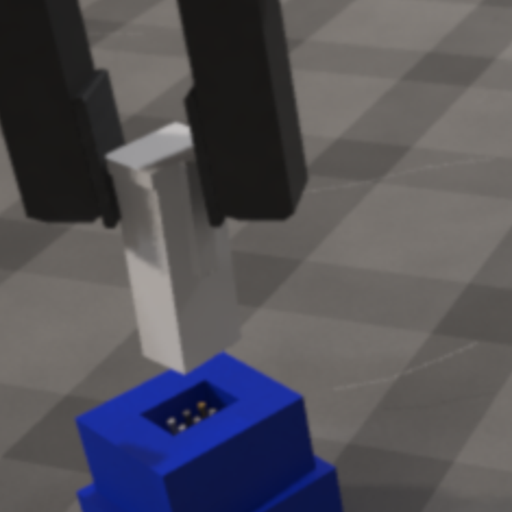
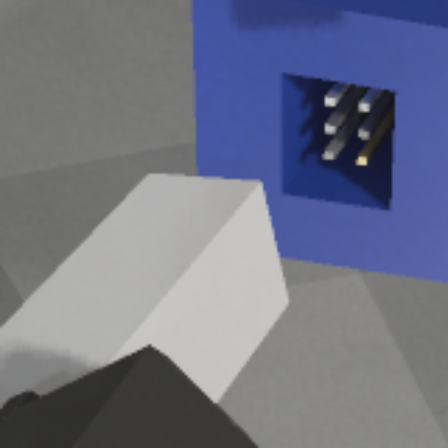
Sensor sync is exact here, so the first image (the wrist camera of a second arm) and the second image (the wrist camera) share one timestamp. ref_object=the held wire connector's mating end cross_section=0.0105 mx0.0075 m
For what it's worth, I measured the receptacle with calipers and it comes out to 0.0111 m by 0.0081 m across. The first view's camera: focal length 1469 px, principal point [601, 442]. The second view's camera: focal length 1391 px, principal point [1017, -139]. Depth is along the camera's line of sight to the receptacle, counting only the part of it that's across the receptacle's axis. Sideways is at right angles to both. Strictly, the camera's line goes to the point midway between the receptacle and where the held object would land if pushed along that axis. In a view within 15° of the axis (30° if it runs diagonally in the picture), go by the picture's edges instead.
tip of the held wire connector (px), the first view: [193, 349]
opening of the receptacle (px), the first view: [189, 407]
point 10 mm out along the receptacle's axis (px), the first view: [175, 346]
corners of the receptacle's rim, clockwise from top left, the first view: [139, 414], [205, 379], [240, 399], [173, 436]
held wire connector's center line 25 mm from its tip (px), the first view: [168, 179]
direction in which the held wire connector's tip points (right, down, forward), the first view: [-0.04, 0.80, 0.60]
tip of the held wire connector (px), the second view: [223, 236]
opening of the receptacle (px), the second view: [337, 143]
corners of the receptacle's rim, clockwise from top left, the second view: [281, 72], [395, 91], [390, 211], [281, 194]
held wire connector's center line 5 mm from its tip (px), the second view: [179, 288]
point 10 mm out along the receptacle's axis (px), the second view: [274, 231]
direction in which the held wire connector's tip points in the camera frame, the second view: [0.05, -0.43, 0.90]
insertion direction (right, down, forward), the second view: [-0.02, -0.41, 0.91]
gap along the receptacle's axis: 10.5 mm
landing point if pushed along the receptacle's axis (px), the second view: [294, 144]
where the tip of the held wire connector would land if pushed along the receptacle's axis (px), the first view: [207, 413]
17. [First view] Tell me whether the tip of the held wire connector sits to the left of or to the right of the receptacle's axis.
right
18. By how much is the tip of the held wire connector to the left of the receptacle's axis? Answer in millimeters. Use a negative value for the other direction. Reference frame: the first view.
-2.2
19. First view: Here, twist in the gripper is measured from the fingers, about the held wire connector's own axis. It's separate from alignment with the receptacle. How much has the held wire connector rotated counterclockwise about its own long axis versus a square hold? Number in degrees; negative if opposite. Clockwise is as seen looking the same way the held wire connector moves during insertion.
-31
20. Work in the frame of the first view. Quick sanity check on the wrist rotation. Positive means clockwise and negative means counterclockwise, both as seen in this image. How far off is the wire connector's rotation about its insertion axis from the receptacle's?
-9°
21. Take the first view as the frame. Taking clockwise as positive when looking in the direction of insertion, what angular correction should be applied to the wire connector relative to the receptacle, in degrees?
9°
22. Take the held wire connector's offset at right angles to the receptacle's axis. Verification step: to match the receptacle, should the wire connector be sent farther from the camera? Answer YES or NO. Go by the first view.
YES
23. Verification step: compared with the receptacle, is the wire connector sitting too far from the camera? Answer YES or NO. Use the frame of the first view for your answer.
NO
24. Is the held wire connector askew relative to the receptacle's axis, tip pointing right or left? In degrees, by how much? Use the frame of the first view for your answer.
left, 4°
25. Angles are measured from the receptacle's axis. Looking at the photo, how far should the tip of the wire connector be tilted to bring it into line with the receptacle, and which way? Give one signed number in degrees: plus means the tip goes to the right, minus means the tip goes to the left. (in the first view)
4°
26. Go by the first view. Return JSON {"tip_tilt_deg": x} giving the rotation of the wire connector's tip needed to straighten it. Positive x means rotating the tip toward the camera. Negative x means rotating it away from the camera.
{"tip_tilt_deg": 2}
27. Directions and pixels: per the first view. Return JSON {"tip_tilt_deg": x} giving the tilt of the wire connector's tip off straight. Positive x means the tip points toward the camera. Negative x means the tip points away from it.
{"tip_tilt_deg": -2}
